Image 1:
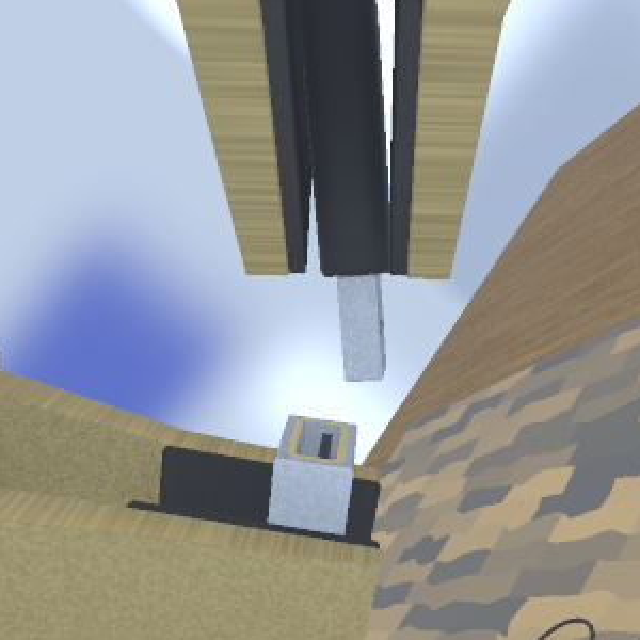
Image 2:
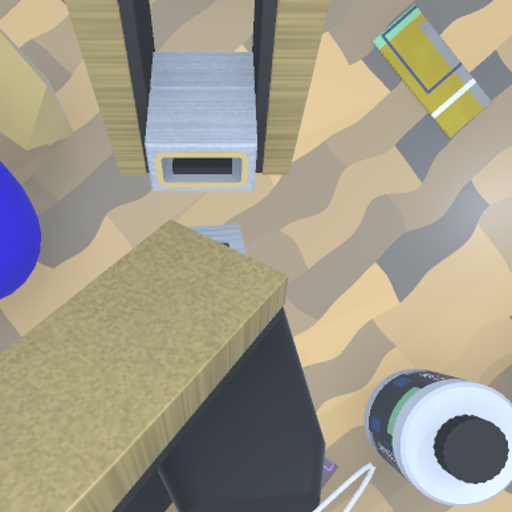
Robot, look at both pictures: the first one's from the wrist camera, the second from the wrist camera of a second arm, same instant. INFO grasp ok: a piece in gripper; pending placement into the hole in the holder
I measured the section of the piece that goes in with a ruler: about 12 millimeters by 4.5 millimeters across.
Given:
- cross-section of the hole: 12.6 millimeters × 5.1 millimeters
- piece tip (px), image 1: [366, 374]
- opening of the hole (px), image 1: [319, 439]
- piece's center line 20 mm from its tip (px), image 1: [354, 201]
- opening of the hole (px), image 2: [202, 170]
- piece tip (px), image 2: [201, 237]
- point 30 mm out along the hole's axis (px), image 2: [198, 332]
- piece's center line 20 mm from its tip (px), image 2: [218, 327]
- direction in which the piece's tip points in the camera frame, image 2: [-0.14, -0.75, 0.64]
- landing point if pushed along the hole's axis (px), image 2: [202, 192]
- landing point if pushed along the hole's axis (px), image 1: [356, 445]
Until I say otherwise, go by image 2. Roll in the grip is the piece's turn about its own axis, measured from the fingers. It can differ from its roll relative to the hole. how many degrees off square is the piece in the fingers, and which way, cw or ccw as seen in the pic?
3° cw
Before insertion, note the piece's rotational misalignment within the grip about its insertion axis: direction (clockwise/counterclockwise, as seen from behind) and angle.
Clockwise, 3°
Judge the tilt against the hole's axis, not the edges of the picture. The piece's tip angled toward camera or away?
away
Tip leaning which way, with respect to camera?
Away from the camera.
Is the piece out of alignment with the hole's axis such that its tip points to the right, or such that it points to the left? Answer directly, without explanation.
left
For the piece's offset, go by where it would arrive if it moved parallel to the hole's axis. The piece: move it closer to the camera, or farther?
Closer
